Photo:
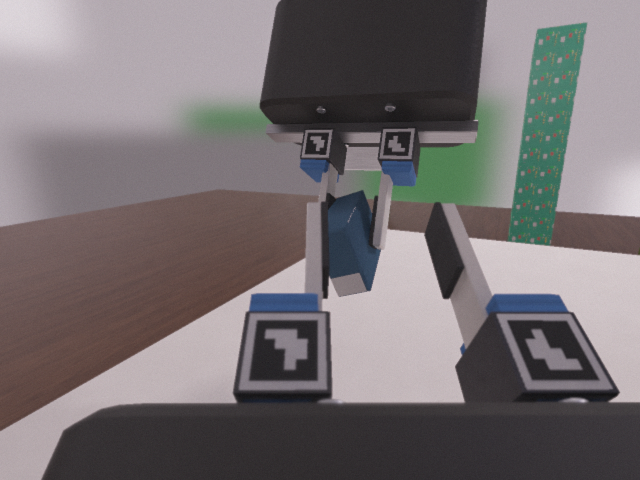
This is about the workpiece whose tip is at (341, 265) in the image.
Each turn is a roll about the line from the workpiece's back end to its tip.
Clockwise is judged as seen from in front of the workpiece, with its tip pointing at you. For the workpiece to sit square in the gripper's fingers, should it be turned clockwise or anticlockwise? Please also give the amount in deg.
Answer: 19° clockwise
